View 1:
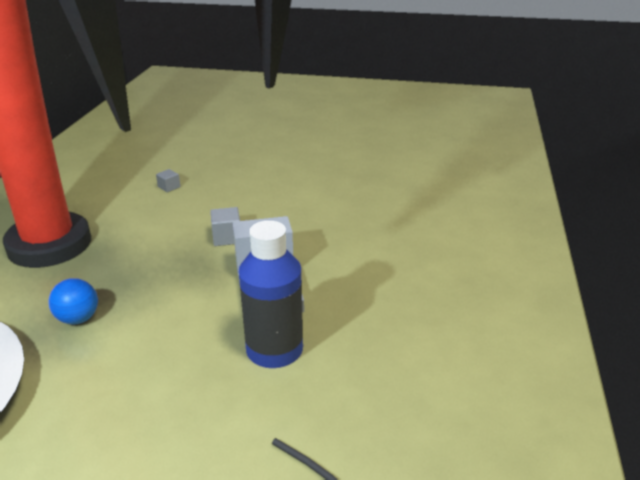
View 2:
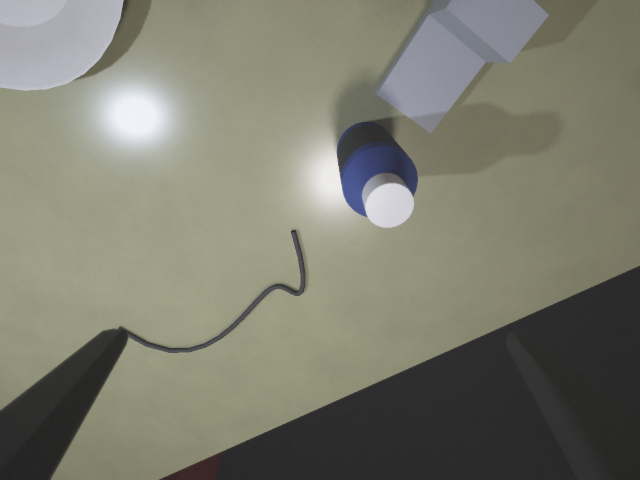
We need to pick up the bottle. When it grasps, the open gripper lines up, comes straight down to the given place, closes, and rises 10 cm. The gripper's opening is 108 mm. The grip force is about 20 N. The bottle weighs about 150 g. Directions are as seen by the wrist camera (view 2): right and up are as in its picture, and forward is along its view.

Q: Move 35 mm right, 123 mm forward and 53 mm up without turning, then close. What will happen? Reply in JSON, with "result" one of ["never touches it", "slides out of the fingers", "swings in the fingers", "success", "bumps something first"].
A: {"result": "success"}

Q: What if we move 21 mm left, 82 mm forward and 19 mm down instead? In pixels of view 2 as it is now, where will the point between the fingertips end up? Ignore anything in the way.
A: (279, 327)

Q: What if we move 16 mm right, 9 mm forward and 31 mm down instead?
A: (369, 425)
